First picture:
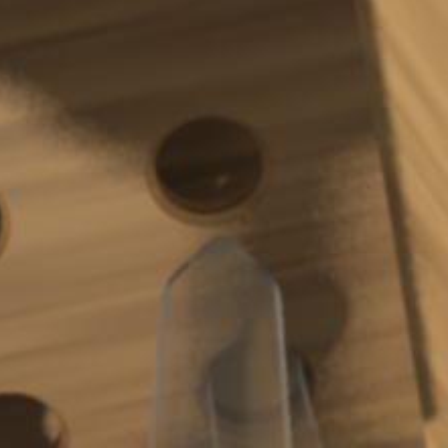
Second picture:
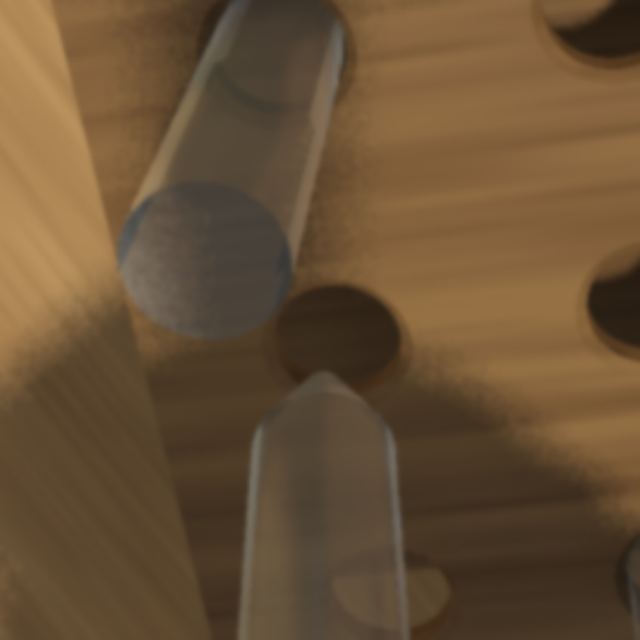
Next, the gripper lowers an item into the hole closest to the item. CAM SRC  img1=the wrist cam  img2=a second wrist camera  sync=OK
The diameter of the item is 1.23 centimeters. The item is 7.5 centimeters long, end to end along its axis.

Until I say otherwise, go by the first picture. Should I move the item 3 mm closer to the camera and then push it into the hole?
Not yet. Swing the item's back end 5 degrees right, pivoting on its tip. Then make that move, and push it straight in.

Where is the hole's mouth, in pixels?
(209, 170)

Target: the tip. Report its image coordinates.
(220, 247)

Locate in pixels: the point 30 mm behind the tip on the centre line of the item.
(221, 429)

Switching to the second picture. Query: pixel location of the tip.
(323, 386)

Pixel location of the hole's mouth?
(336, 347)

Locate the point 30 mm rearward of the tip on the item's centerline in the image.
(323, 599)

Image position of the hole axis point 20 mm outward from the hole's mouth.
(317, 464)

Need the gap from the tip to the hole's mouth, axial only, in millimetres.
12 mm

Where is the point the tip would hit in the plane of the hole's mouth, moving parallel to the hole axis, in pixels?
(334, 321)

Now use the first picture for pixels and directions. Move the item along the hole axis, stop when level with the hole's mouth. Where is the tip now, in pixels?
(211, 192)
